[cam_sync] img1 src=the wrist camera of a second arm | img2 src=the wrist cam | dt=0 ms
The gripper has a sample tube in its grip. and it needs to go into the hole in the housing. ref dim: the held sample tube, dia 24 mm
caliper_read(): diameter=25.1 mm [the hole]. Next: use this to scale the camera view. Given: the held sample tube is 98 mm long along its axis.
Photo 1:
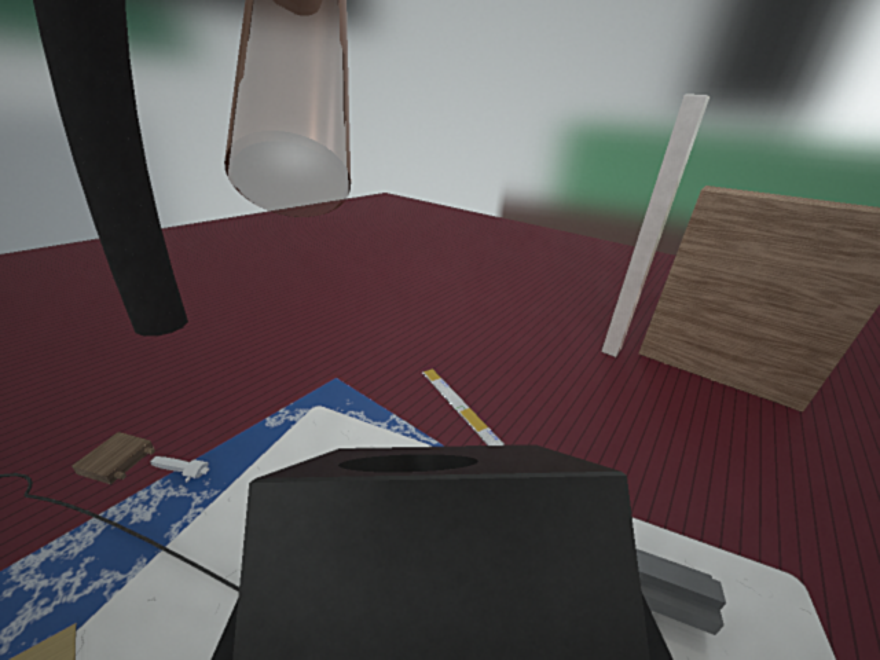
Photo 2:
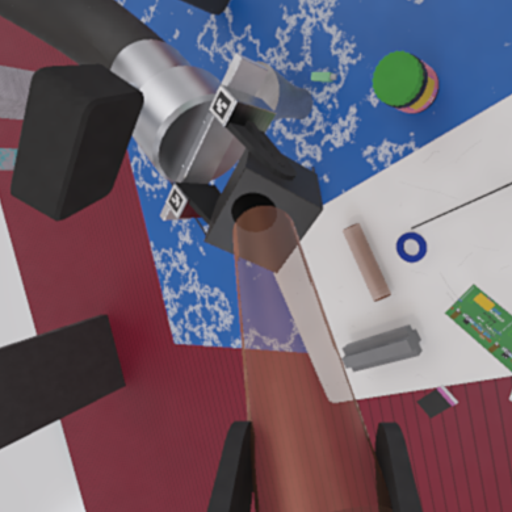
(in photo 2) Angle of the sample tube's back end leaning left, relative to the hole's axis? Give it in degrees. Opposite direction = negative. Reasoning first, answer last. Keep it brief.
Tip at (264, 231)
50 mm back along its center line: (284, 327)
If it were straight, that would be at (255, 330)
The difference has a component of 28.1 px right
At about 3.63 px/mm, that's 28.1 / 3.63 = 7.7 mm
Its back end leans asin(7.7 / 50) = 9° that way, so its tip points left
Answer: -9

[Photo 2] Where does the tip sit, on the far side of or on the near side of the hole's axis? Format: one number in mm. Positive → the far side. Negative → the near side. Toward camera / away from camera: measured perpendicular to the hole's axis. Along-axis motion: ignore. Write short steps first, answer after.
Photo 2: tip at (264, 231), hole at (254, 213)
Photo 1: tip at (291, 184), hole at (409, 461)
Let g be the gap along the axis, d the offset away from photo 2's camera, and s the offset to the right in photo 2
s ≈ 5.3 mm
In photo 2 it looks 6.7 mm out along the axis: 0.5 g + 0.87 d - 0.02 s = 6.7
In photo 1 it looks 54.1 mm out along the axis: 0.99 g + 0.04 d + 0.11 s = 54.1
Solving: g = 55.0 mm, d = -23.8 mm
Answer: -23.8
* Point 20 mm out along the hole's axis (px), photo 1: (409, 353)
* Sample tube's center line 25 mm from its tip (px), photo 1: (295, 97)
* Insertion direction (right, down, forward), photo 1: [0.02, 0.97, -0.23]
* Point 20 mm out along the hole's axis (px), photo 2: (251, 232)
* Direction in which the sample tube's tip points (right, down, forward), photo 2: [-0.23, -0.56, 0.80]
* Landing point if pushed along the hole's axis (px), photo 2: (268, 174)
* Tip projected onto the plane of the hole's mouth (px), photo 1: (267, 467)
